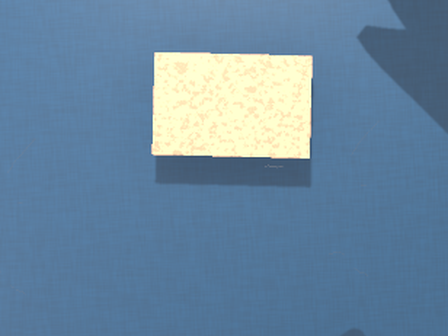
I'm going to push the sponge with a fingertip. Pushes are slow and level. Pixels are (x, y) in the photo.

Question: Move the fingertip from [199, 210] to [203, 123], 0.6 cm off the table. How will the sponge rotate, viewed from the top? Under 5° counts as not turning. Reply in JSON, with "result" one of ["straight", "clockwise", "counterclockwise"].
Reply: {"result": "clockwise"}
